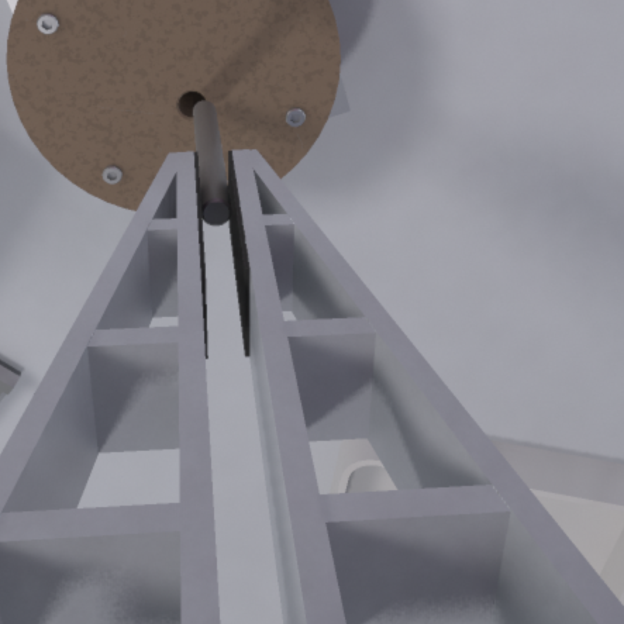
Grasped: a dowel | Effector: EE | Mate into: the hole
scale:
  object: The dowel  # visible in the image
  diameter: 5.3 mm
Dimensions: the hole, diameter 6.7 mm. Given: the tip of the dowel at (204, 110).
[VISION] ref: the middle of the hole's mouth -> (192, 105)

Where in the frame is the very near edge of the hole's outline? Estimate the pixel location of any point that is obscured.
(191, 92)

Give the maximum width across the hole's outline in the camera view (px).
28 px

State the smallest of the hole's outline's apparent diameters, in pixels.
26 px

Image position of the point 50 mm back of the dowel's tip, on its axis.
(215, 206)

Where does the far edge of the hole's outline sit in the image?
(193, 118)

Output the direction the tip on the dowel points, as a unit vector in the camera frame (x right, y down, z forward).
[-0.06, -0.35, 0.93]

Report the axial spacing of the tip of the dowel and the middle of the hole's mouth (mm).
5 mm

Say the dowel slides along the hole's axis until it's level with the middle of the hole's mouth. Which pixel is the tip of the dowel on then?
(203, 102)

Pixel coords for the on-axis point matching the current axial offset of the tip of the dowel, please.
(193, 113)

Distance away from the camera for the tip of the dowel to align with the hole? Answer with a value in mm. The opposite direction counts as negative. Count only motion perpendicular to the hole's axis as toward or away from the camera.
1

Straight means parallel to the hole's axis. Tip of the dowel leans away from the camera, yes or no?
Yes

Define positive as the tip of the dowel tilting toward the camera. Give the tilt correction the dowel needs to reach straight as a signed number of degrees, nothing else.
3.8
